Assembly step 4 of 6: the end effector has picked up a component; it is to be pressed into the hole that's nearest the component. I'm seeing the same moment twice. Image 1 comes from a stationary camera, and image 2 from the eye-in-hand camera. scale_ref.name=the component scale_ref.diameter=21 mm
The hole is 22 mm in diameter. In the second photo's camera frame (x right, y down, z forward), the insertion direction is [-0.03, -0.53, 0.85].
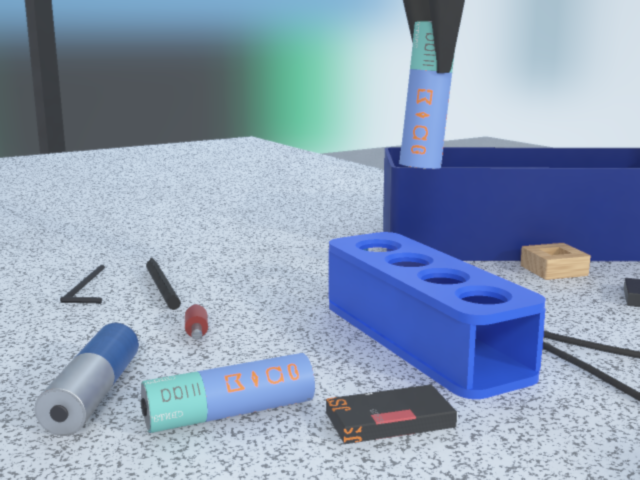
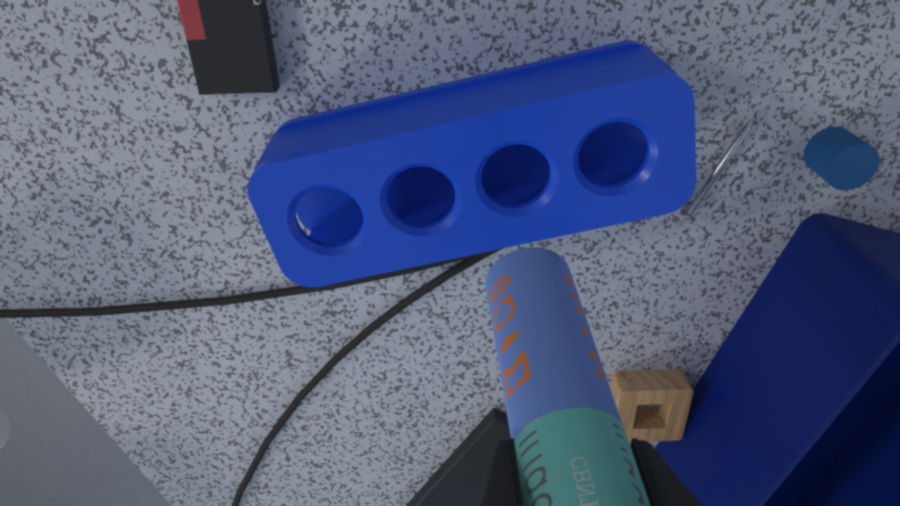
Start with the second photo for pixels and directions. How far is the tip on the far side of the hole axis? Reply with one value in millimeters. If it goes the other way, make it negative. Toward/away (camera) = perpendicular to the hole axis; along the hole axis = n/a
2.3
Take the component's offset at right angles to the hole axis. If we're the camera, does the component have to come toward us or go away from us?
toward us
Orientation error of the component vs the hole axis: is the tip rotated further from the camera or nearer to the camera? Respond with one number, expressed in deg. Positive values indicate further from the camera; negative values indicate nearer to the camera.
-6
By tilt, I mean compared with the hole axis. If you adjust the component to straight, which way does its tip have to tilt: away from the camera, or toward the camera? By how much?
Away from the camera, 6 degrees
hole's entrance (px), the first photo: (408, 259)
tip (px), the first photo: (419, 166)
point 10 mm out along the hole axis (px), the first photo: (409, 241)
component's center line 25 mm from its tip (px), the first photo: (425, 116)
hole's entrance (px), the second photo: (516, 180)
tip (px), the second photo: (527, 280)
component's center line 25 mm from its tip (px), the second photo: (546, 355)
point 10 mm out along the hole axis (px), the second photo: (520, 194)
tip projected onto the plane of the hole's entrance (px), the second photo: (506, 189)
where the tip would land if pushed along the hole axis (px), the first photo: (416, 260)
